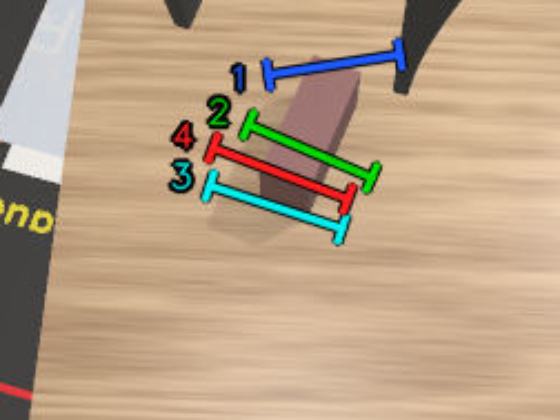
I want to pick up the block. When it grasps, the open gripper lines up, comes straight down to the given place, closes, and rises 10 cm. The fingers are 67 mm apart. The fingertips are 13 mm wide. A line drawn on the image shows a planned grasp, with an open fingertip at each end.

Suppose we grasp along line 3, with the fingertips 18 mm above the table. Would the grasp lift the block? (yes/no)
yes
